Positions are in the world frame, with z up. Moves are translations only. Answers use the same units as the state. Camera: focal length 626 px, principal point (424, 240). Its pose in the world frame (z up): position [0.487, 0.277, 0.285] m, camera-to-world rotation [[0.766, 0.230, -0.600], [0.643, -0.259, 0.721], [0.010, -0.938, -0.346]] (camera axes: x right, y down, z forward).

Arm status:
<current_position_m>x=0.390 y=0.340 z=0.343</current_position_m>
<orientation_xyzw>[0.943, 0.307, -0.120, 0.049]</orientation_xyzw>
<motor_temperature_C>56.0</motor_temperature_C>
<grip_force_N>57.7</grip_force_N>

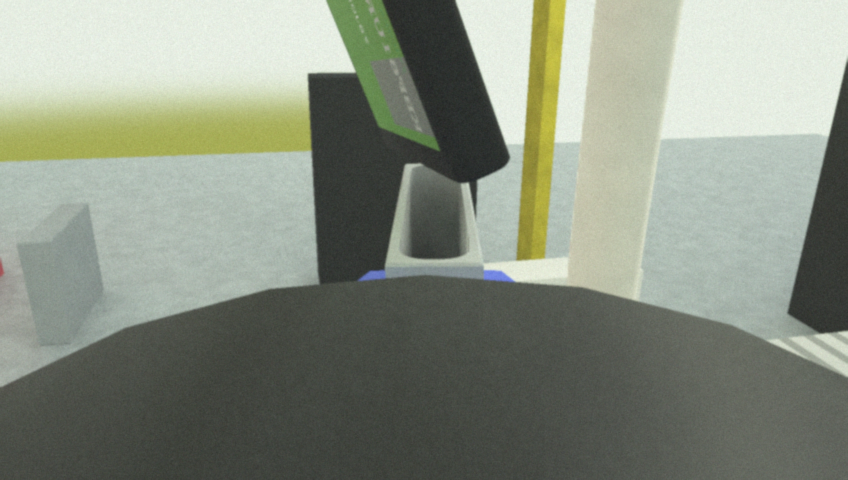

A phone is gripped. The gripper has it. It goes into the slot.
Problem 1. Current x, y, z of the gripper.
x=0.390 y=0.340 z=0.343
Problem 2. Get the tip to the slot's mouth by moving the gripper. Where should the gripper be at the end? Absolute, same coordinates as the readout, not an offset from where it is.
x=0.390 y=0.340 z=0.334
